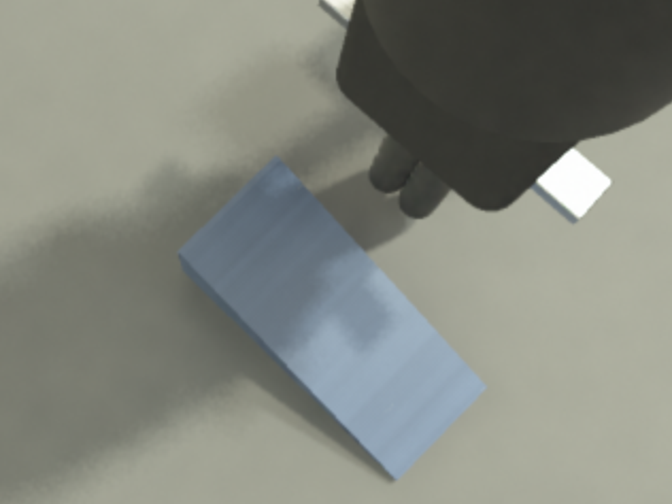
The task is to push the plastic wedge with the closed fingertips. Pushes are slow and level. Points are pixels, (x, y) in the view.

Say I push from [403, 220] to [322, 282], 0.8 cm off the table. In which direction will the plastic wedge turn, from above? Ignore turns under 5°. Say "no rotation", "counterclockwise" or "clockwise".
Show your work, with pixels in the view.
In the view, it goes mostly left.
The center of mass is at [305, 294].
The push's line passes through the center of mass.
Pushing left, through the center of mass, slides it with almost no turn.
Answer: no rotation
